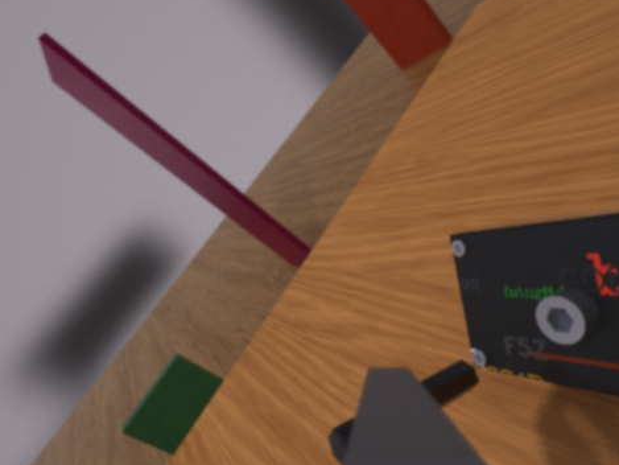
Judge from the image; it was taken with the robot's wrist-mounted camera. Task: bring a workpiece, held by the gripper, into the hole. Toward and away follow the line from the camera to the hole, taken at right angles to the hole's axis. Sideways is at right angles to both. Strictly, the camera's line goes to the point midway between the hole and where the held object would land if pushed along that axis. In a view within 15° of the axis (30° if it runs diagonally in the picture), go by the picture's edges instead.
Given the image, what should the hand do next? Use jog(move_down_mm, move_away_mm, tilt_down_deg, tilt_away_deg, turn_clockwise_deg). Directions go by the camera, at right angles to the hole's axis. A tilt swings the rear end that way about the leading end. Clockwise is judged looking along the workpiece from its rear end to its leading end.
jog(-0.2, 0.0, 0, 0, -18)
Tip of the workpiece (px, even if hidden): x=467, y=373
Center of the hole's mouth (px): x=559, y=320
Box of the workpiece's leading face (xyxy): [457, 361, 478, 386]
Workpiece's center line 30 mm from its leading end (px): x=372, y=428
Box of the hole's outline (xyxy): [547, 308, 572, 331]
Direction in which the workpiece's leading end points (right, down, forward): [0.79, -0.17, 0.59]
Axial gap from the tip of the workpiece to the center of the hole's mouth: 44 mm
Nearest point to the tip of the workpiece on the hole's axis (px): x=467, y=372
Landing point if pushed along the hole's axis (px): x=559, y=320
